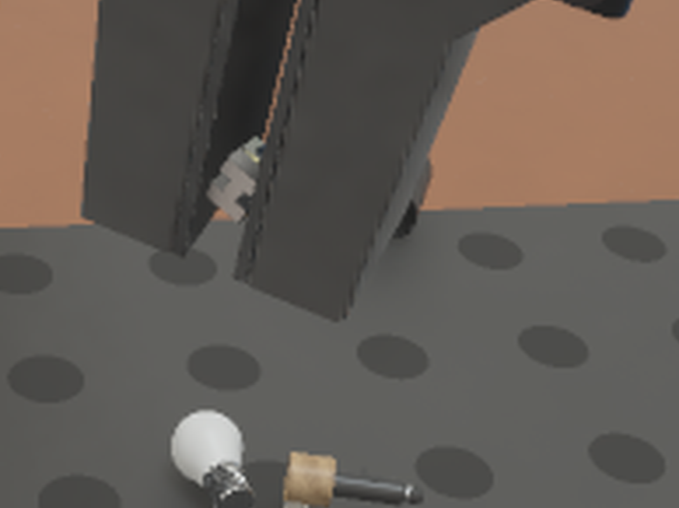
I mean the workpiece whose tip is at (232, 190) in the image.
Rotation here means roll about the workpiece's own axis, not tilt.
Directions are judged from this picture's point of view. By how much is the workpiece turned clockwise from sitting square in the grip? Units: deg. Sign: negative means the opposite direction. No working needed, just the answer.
19.4
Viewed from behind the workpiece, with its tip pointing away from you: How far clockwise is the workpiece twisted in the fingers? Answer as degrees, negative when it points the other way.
-19.4
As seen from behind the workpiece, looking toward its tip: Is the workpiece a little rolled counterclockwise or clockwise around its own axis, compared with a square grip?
counterclockwise
